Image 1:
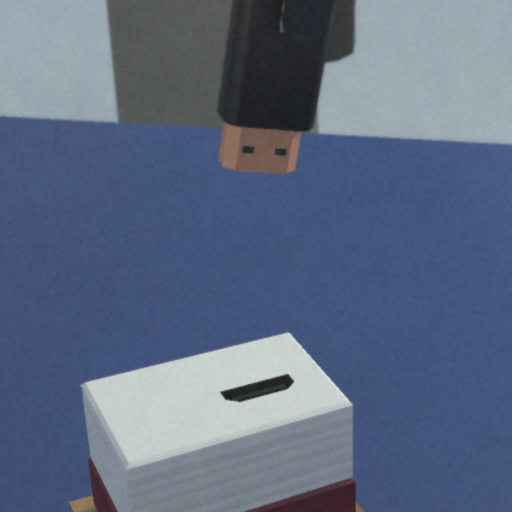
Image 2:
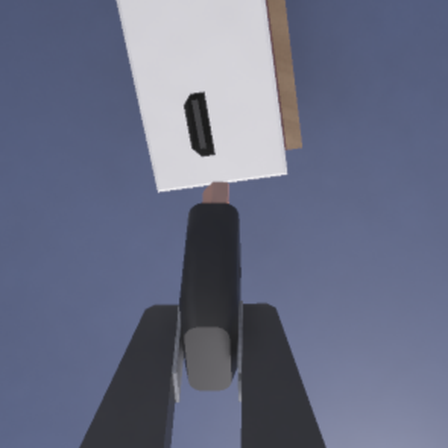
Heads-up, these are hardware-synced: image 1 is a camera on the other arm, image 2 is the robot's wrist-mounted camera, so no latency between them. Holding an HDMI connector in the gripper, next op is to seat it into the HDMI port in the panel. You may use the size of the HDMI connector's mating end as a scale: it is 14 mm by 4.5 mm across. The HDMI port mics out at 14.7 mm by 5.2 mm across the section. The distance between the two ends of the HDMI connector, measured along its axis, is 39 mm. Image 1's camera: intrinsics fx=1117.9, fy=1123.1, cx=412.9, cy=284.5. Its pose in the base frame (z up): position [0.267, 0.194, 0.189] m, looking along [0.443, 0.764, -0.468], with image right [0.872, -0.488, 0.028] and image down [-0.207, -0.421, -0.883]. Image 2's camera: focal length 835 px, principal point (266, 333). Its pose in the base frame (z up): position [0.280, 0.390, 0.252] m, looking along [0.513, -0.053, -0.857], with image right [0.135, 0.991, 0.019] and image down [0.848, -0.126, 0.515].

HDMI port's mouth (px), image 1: (259, 389)
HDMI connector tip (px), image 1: (257, 168)
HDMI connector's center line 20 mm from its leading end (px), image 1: (274, 62)
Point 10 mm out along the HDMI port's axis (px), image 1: (257, 345)
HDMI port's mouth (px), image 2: (198, 125)
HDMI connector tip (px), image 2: (217, 213)
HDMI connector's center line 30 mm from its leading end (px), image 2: (210, 321)
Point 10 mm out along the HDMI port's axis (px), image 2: (196, 139)
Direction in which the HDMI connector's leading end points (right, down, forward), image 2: [-0.01, -0.67, 0.75]
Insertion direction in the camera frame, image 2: [-0.02, -0.52, 0.86]
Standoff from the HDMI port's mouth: 44.4 mm
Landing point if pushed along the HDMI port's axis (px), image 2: (223, 137)
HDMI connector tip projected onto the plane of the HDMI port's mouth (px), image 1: (265, 372)

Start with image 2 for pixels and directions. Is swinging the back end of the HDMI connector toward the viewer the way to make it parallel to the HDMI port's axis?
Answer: Yes

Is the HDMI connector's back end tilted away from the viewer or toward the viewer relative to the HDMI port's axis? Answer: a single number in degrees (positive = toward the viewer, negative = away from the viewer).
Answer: -11

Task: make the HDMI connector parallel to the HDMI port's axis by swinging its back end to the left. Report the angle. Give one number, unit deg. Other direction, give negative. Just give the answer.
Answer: 1

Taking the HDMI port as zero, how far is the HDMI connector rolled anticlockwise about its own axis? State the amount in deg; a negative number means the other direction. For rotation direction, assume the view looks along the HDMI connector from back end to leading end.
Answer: -7

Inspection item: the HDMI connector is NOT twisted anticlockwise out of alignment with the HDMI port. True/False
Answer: True

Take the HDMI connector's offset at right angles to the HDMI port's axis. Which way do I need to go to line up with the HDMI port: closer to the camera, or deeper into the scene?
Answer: Closer to the camera.

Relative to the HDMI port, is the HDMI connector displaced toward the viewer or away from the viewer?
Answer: Away from the viewer

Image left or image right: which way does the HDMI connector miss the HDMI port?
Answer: Image right

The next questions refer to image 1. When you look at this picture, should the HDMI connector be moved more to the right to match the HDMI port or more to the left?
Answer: left

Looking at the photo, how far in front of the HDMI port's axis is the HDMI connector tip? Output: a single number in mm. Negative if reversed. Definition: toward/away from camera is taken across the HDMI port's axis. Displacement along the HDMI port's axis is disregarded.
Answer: -5.9

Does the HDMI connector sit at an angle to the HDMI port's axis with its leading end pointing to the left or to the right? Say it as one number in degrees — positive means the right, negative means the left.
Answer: -11

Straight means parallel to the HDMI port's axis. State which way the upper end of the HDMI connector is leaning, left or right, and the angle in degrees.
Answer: Right, 11 degrees
